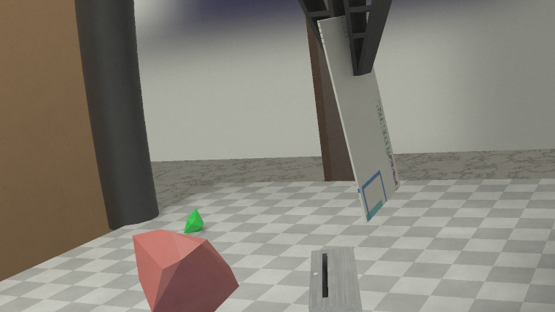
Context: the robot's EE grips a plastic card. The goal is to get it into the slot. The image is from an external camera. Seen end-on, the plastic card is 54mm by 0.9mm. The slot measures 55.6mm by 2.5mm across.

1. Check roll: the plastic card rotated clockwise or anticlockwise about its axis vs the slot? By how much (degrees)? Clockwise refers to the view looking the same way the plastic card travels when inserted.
22 deg clockwise

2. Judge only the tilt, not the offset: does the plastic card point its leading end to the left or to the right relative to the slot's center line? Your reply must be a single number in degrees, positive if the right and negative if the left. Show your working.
Leading end at (384, 203)
50 mm back along its center line: (359, 97)
If it were straight, that would be at (373, 94)
The difference has a component of 14.3 px to the left
At about 2.27 px/mm, that's 14.3 / 2.27 = 6.3 mm
Its rear end leans asin(6.3 / 50) = 7° that way, so its leading end points to the right
Answer: 7

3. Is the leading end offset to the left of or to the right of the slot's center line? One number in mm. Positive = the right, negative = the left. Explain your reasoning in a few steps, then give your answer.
Leading end at (384, 203), slot at (324, 273)
Gap along the axis ≈ 24.9 mm
Pushed straight in, it lands at (389, 254)
Its miss has a component of 66.2 px to the right
Scale that way ≈ 2.18 px/mm
Offset = 66.2 / 2.18 = 30.4 mm
Answer: 30.4

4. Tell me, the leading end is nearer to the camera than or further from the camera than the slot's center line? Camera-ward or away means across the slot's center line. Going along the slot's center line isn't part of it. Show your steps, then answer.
Leading end at (384, 203), slot at (324, 273)
Gap along the axis ≈ 24.9 mm
Pushed straight in, it lands at (389, 254)
Its miss has a component of 12.4 px further from the camera
Scale that way ≈ 0.75 px/mm
Offset = 12.4 / 0.75 = 16.5 mm
Answer: Further

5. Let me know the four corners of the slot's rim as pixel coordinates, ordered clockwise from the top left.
(322, 253), (327, 253), (328, 297), (322, 297)
